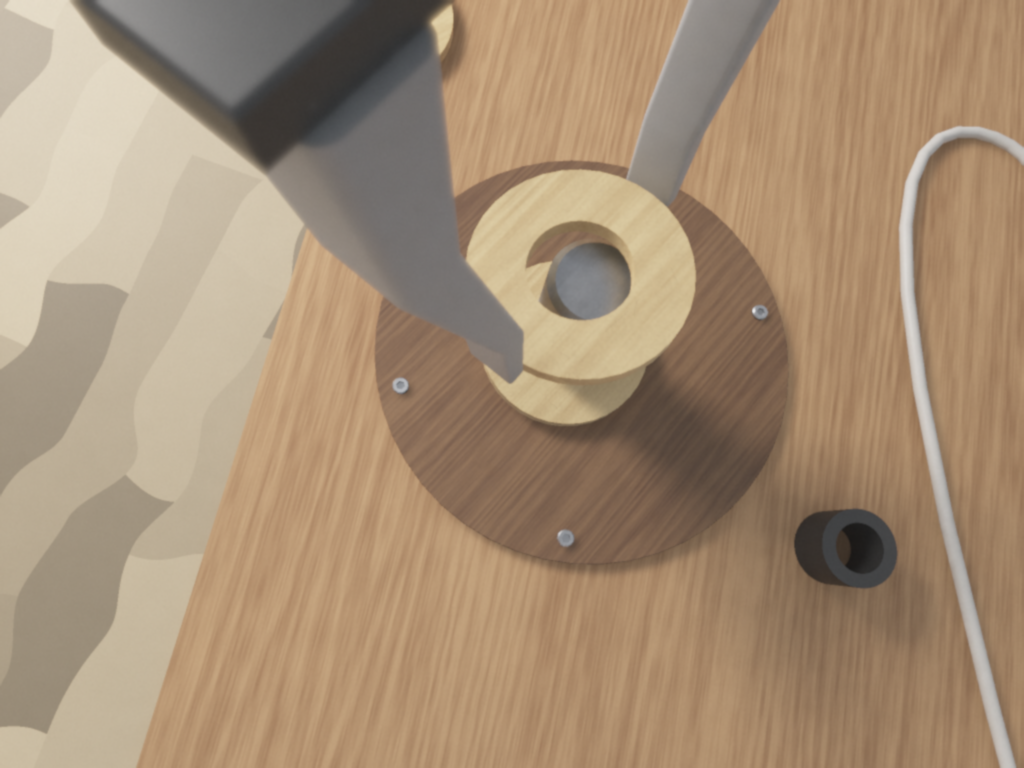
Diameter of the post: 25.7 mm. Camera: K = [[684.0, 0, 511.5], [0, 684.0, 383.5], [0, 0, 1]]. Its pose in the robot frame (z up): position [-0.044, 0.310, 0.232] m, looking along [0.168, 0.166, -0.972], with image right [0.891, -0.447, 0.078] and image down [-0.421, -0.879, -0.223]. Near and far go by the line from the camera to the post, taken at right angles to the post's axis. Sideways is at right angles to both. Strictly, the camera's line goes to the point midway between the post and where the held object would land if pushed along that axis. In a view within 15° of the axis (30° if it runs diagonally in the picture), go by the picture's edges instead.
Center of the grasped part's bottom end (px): (578, 279)
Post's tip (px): (597, 281)
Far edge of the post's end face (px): (614, 246)
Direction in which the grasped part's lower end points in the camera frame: [0.00, 0.29, 0.96]
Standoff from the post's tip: 3 mm
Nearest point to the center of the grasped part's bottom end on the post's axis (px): (599, 277)
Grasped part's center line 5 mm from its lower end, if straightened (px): (581, 271)
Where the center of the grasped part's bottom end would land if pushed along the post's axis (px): (576, 283)
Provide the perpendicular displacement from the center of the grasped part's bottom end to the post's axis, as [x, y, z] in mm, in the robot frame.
[5.2, -1.8, 0.0]
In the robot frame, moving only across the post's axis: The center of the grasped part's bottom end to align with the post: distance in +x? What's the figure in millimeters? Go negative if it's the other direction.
5
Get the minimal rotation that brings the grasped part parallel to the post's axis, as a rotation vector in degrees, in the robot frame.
[5, 2, 0]
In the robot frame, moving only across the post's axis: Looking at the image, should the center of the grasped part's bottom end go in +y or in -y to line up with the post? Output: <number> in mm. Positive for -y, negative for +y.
2
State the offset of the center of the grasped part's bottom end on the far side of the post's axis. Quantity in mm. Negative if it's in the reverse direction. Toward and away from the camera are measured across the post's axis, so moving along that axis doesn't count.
-3
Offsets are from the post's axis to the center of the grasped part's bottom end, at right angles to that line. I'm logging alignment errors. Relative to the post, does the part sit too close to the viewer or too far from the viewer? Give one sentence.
It sits too close to the viewer.
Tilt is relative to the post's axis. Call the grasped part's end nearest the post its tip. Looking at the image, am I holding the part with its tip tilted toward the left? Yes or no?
No
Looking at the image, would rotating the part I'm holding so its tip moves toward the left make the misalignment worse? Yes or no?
No
